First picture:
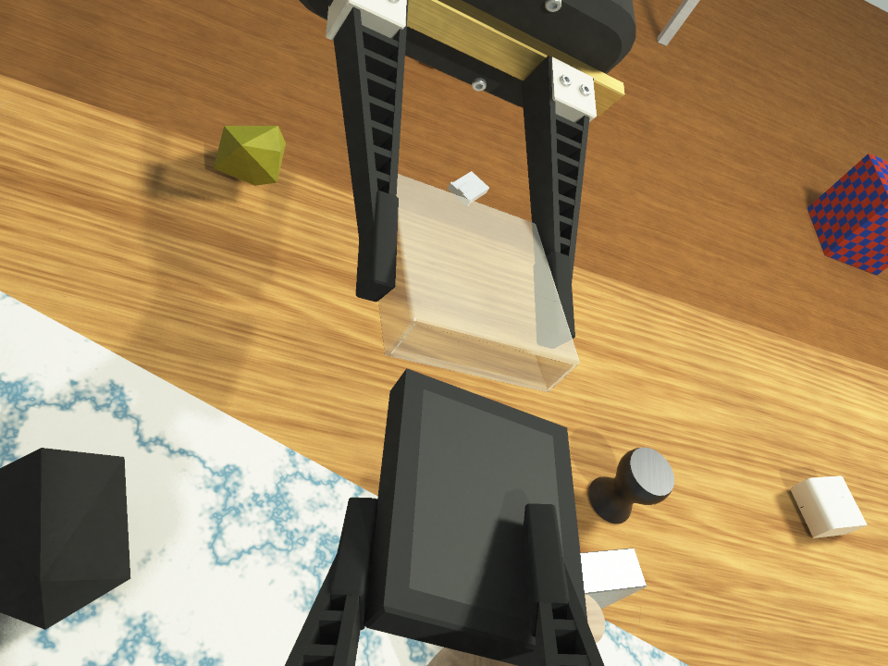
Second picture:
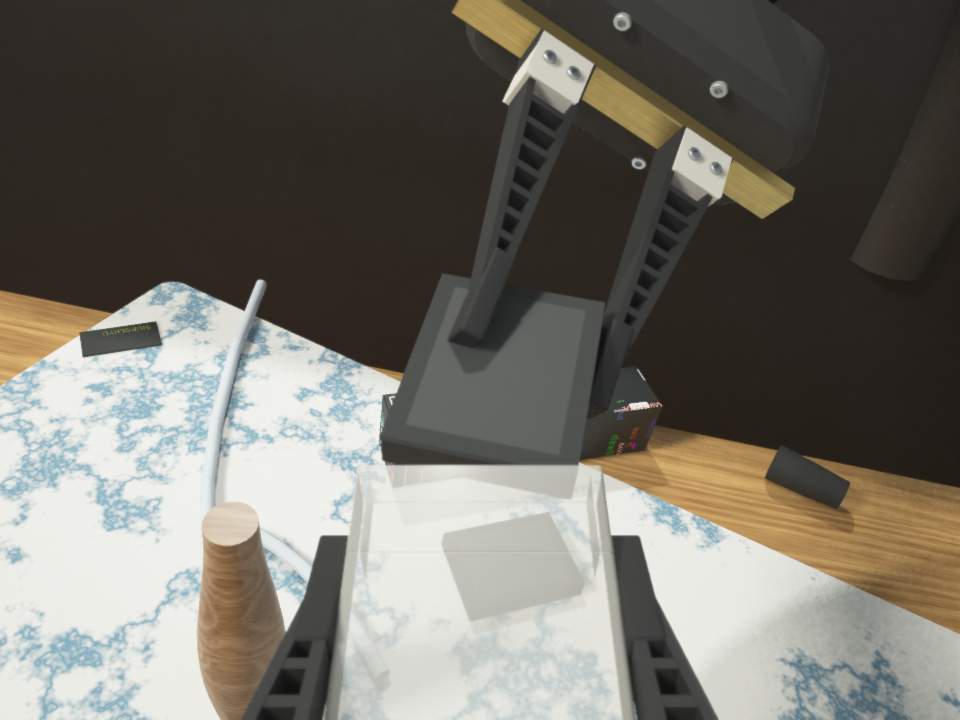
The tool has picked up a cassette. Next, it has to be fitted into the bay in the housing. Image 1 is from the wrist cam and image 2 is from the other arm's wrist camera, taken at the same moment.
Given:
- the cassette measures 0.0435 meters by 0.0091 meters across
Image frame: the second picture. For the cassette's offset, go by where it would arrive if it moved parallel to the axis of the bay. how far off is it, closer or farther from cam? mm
farther, 7.2 mm

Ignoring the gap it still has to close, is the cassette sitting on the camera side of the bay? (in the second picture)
No

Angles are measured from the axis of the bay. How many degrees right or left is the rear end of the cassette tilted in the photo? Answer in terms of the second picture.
12° right.

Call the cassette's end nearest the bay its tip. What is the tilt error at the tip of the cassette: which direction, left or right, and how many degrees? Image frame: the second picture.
Left, 12°

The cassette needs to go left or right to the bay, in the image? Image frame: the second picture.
Right

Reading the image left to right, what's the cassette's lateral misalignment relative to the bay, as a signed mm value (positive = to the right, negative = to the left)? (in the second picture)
-1.0 mm

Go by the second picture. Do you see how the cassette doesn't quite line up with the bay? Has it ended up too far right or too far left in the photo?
It's ended up too far left.
